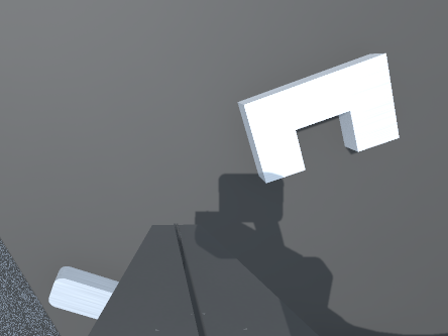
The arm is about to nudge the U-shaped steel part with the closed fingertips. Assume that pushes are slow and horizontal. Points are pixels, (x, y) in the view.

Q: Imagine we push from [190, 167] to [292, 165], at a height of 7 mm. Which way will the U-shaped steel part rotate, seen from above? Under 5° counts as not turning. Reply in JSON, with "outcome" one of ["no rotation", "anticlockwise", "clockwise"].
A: {"outcome": "anticlockwise"}
